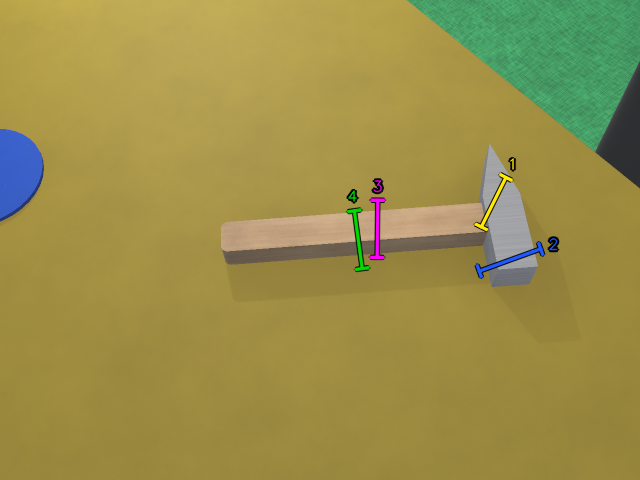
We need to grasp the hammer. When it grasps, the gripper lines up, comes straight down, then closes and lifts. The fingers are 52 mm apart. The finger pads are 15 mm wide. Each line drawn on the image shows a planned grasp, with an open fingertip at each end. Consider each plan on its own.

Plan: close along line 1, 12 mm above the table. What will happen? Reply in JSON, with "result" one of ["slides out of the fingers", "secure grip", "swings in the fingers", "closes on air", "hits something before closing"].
{"result": "hits something before closing"}

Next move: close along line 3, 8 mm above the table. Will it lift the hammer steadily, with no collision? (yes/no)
no
